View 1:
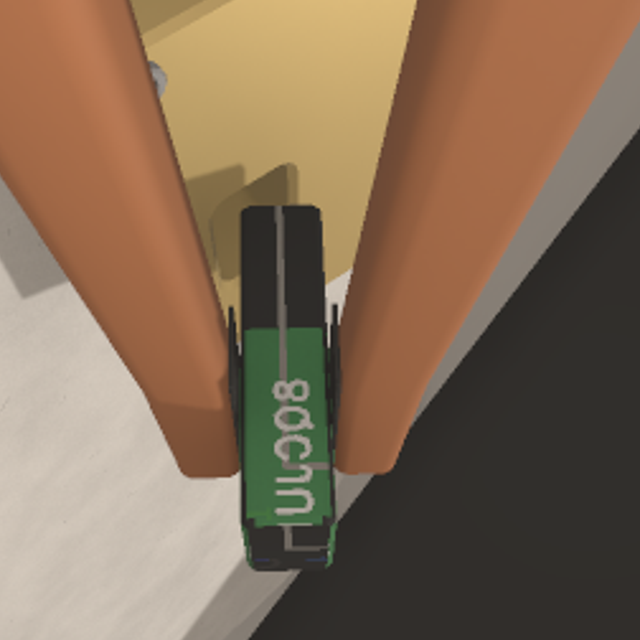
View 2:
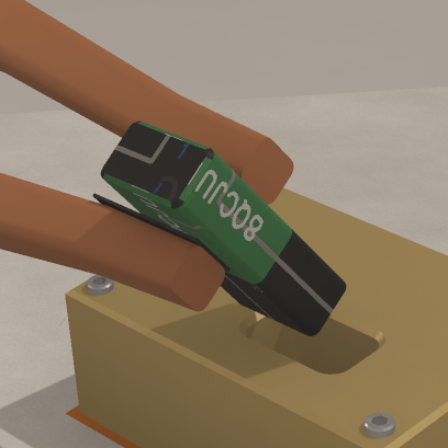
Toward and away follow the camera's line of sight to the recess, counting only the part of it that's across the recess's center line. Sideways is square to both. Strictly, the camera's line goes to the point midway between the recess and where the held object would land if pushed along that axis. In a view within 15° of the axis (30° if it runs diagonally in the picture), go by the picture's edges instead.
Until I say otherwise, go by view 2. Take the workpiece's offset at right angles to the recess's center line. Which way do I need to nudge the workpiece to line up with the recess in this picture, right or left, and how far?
Right, 3 mm
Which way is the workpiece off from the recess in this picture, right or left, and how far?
Left, 3 mm
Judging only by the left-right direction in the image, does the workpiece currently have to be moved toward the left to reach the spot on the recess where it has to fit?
No
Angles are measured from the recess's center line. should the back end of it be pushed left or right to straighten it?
right
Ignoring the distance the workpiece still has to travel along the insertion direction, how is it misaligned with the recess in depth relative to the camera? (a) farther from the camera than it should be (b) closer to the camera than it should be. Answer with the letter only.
a
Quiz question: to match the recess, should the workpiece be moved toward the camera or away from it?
Toward it
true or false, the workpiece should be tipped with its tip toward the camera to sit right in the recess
true
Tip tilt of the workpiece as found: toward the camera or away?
As found, the tip is tilted 24° away from the camera.
